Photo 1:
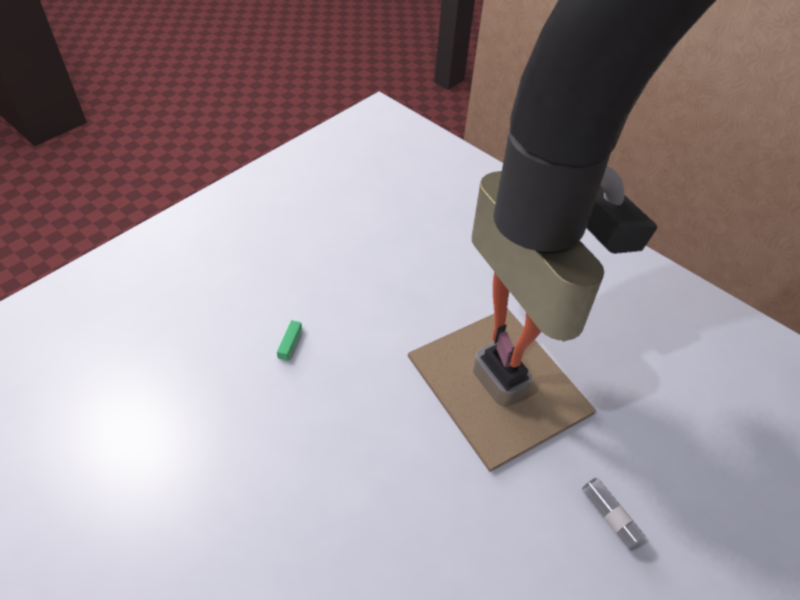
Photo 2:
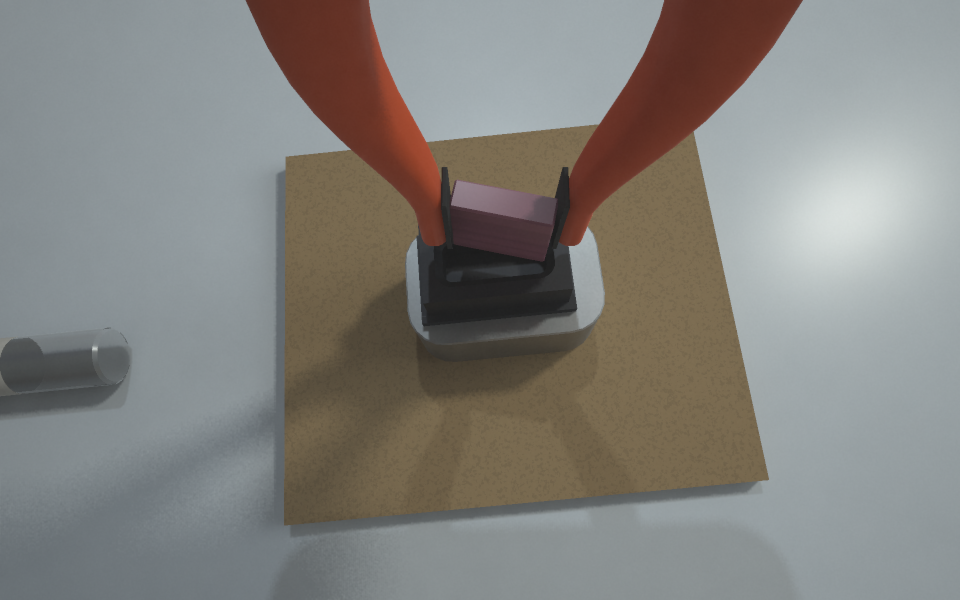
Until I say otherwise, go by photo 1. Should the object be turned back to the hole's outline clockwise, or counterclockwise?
counterclockwise

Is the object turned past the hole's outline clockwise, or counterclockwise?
clockwise

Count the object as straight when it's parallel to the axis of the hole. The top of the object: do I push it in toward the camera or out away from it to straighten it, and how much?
In toward the camera, 2.3 degrees

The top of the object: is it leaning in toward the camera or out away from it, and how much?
Out away from the camera, 2.3 degrees

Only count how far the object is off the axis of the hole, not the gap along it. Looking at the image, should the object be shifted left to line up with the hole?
No

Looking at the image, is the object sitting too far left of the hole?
Yes

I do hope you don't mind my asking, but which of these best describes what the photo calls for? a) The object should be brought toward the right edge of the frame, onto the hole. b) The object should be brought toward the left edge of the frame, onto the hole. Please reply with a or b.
a

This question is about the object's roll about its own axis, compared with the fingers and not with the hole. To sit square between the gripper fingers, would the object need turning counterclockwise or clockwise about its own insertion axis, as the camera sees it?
Counterclockwise

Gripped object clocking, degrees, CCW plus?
-11.8°

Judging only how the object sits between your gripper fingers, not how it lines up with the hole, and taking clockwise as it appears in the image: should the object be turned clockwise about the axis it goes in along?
No
